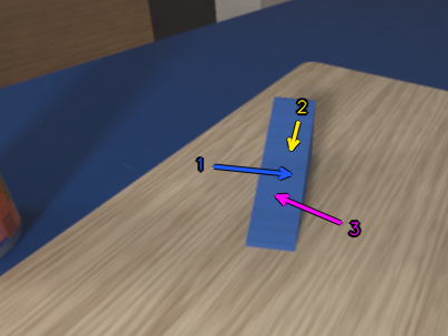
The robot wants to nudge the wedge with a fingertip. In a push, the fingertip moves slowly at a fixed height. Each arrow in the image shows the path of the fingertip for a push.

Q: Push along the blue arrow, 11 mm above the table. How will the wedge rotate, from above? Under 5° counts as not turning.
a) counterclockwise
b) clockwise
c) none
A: a
